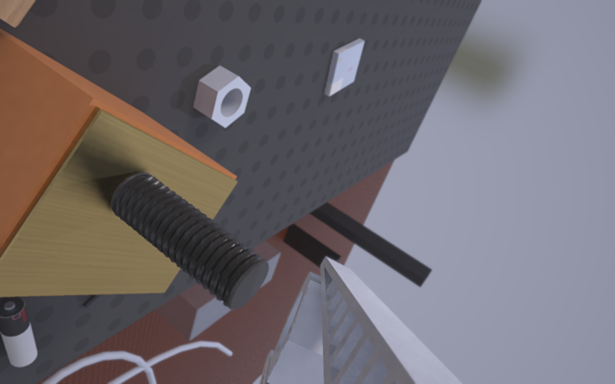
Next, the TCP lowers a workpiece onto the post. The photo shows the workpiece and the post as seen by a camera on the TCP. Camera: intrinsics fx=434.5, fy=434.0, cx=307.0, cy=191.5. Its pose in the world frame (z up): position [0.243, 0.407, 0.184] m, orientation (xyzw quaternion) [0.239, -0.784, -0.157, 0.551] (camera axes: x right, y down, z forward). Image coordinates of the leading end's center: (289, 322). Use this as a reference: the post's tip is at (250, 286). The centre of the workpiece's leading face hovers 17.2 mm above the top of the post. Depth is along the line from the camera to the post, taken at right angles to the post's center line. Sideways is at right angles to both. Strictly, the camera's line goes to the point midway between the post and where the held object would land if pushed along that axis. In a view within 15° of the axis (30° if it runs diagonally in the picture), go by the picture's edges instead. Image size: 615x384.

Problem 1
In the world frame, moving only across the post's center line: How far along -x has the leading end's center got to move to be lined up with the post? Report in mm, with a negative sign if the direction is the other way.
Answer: 0

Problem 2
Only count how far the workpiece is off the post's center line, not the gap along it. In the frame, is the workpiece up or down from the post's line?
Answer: It's down from the line in the frame.

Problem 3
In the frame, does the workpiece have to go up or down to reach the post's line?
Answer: It has to go up in the frame.

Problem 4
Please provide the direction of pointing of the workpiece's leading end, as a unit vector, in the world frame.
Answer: [0.33, 0.16, -0.93]

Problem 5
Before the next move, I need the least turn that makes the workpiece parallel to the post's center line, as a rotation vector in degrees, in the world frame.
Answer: [-10, 19, 0]

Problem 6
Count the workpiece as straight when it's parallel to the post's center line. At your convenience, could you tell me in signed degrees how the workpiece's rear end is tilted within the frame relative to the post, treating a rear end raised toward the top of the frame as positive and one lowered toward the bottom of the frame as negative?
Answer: +14°

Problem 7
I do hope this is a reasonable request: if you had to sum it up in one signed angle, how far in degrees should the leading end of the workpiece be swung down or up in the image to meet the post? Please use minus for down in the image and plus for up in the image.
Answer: +14°

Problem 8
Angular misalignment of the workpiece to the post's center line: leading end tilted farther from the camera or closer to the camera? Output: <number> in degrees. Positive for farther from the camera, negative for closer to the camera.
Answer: -17

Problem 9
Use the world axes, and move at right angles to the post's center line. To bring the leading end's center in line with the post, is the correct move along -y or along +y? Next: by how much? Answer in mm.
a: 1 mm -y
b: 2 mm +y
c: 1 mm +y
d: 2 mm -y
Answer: d
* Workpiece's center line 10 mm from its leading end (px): (318, 335)
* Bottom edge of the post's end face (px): (232, 309)
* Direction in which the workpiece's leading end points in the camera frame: [-0.91, -0.40, 0.01]
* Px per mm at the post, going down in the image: 3.2
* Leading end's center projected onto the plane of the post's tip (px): (248, 290)
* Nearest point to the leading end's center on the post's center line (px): (291, 318)
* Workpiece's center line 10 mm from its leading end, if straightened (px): (314, 342)
